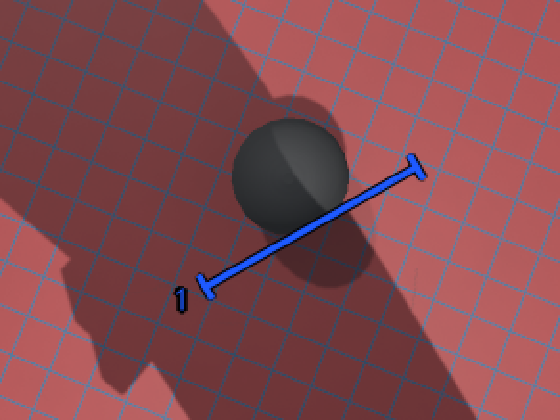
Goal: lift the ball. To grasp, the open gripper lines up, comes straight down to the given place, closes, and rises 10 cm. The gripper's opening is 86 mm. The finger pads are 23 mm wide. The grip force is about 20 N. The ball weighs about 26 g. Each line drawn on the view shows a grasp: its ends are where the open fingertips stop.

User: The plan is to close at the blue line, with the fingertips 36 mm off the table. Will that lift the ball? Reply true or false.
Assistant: false
